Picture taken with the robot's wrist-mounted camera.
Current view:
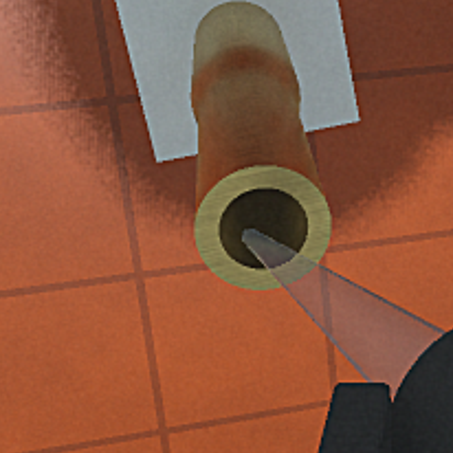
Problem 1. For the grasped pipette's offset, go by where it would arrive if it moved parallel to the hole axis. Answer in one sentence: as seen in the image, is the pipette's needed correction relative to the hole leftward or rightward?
Its needed correction is rightward.
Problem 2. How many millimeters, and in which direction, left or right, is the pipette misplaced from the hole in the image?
2 mm, left
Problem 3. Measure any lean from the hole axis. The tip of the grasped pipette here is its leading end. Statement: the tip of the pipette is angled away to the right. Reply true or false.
false
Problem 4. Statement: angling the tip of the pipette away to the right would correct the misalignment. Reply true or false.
true
